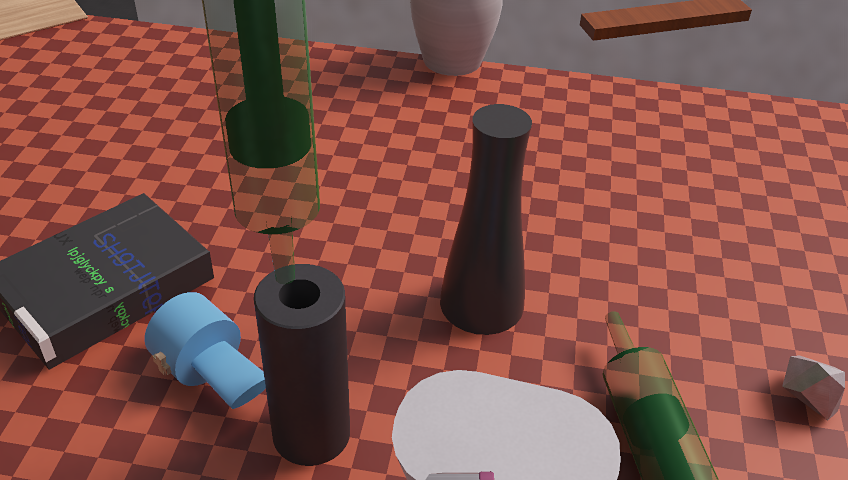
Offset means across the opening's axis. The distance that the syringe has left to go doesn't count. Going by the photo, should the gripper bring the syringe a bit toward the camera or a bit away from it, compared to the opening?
A bit away from the camera, 3.6 mm.
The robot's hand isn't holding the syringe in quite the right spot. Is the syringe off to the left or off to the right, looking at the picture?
It's off to the left.
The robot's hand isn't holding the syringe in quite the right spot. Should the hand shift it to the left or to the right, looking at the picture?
It should shift it to the right.
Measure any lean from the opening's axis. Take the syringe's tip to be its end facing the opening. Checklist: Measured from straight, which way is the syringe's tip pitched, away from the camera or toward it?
The tip is pitched 2.2° toward the camera.
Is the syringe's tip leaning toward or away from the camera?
It's leaning toward the camera.
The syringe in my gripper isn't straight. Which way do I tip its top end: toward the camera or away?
Toward the camera.
